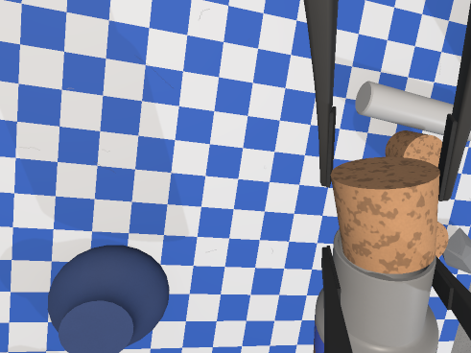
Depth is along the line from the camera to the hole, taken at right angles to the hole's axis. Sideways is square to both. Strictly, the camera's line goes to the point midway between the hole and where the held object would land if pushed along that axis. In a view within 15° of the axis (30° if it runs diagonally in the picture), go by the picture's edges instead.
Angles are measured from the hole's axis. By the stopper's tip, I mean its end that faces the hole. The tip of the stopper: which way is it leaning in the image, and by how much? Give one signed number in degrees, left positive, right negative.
-9°
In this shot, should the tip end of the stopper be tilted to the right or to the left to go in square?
It should be tilted to the left.
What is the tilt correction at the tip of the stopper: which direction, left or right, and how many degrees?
Left, 9°
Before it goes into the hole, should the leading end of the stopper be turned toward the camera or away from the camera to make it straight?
away
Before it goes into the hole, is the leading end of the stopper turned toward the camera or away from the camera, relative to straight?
toward
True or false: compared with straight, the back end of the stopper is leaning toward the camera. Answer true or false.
false
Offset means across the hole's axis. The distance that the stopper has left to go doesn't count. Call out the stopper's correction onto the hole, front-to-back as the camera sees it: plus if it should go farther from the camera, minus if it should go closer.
+7 mm
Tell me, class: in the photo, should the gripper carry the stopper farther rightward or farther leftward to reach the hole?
It should carry it farther leftward.
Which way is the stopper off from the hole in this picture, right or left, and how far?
Right, 1 mm
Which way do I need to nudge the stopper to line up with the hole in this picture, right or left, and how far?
Left, 1 mm
